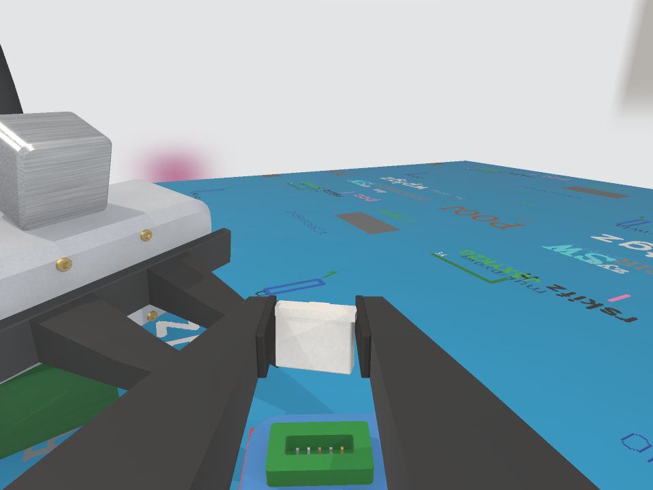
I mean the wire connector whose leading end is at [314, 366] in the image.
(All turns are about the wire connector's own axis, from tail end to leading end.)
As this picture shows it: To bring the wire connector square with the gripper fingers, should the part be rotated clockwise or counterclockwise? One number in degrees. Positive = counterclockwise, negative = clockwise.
+13
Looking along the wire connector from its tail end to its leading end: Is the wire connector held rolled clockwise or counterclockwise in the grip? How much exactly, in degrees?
13° clockwise
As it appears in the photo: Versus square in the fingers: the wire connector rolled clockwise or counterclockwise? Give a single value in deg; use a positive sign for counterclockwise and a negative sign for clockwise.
-13
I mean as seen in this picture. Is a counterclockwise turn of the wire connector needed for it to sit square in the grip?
Yes
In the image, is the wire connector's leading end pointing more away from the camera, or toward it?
Away
